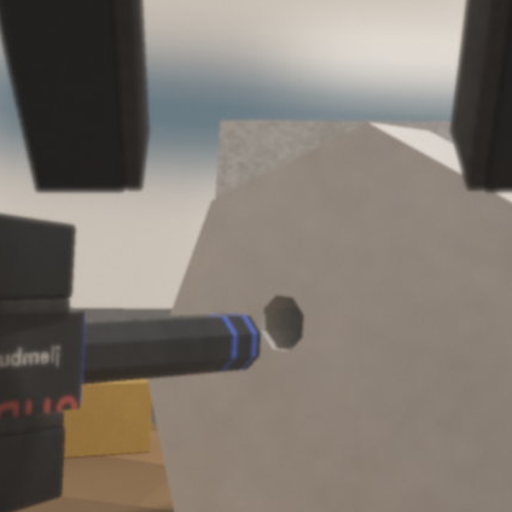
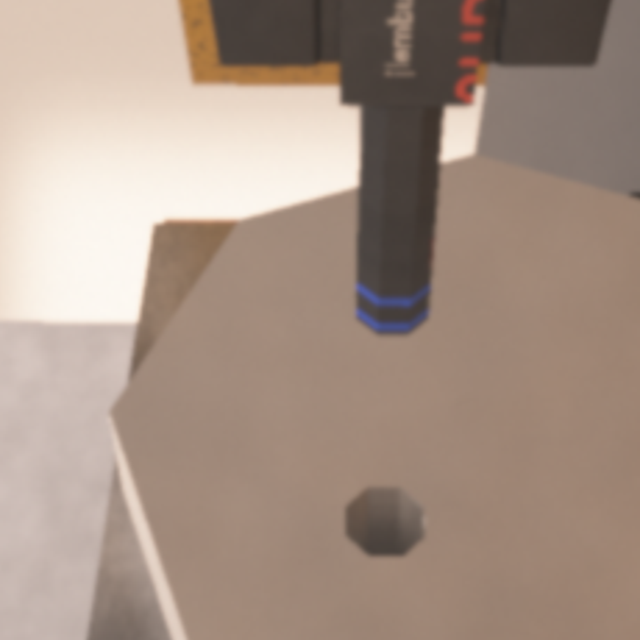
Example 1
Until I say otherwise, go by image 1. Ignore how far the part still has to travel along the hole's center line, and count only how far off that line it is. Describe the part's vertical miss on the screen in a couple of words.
Too far down
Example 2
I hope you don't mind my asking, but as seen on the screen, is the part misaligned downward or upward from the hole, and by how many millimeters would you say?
Downward, 2 mm
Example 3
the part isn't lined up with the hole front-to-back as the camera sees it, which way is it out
forward, toward the camera
